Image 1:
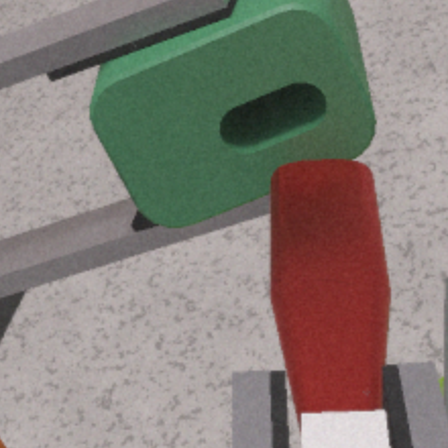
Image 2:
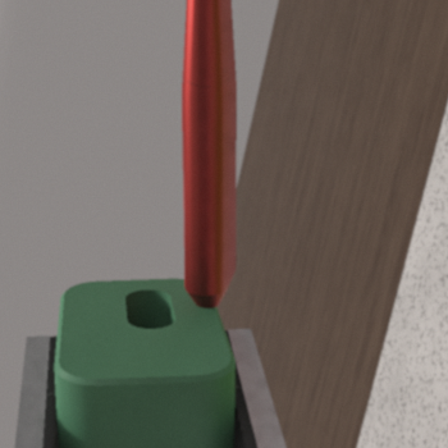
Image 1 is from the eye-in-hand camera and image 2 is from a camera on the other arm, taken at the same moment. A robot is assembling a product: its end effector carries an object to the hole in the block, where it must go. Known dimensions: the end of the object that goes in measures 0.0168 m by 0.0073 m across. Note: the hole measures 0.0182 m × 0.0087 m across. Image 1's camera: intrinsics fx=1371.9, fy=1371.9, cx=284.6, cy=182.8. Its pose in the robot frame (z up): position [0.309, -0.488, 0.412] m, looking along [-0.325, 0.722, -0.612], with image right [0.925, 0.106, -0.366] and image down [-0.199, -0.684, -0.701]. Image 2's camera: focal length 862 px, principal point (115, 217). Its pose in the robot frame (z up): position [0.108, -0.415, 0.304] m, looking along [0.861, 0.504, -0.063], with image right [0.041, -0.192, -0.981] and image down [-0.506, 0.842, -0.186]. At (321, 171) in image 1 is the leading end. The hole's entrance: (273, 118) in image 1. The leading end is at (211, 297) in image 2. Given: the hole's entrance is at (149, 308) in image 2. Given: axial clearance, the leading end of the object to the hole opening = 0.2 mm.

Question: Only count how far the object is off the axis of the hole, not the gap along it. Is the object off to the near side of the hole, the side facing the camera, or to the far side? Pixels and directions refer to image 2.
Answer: far

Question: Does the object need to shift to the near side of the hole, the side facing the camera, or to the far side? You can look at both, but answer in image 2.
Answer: near

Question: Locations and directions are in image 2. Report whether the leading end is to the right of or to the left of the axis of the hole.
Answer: Right

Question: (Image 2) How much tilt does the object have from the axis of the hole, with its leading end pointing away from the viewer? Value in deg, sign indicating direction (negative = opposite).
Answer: +0.8

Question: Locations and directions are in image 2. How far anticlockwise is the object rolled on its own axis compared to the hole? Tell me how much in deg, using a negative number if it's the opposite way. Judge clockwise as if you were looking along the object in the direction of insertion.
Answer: -21.4
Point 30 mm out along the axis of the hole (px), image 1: (276, 204)
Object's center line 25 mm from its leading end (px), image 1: (326, 244)
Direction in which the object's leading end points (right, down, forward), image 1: [-0.01, -0.44, 0.90]
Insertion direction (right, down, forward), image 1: [-0.03, -0.45, 0.89]
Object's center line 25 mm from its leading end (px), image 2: (210, 169)
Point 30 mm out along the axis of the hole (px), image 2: (147, 149)
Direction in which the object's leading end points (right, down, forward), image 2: [0.04, 0.95, 0.31]
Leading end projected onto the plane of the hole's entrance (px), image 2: (211, 298)
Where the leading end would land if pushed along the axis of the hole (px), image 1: (321, 170)
